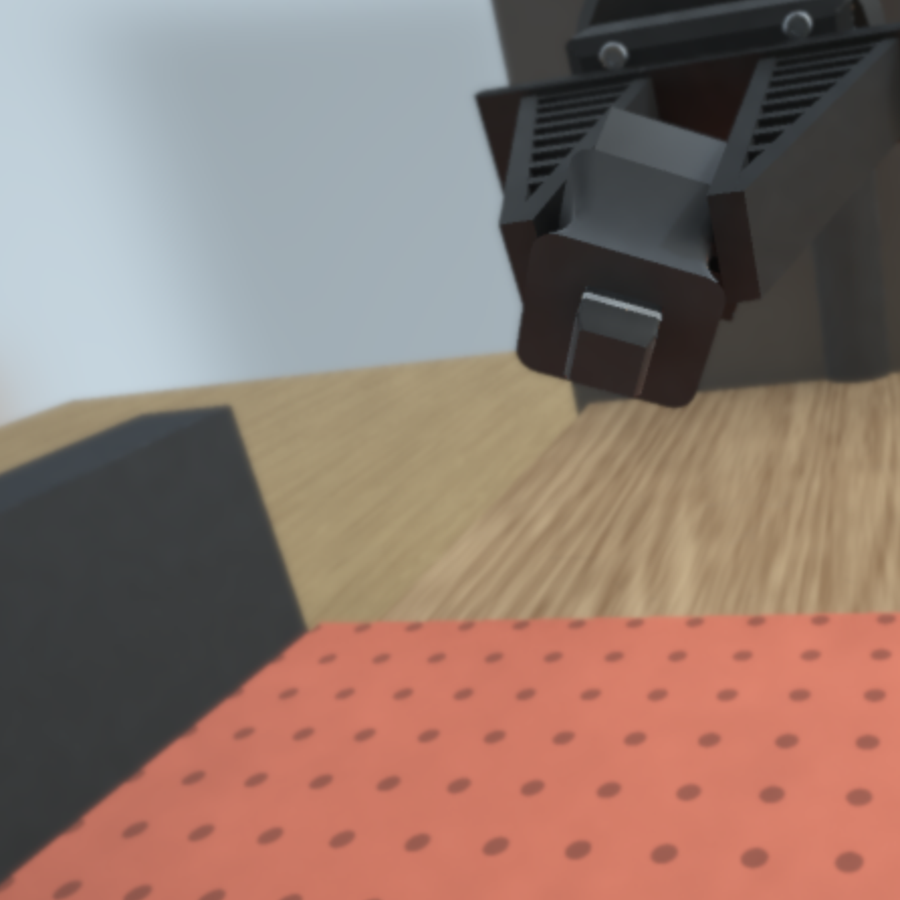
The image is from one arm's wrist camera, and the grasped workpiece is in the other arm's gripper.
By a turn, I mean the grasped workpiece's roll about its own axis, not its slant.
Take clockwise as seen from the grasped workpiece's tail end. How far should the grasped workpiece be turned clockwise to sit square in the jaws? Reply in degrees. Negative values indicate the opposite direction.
26
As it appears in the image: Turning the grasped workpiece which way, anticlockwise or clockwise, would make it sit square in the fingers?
Anticlockwise
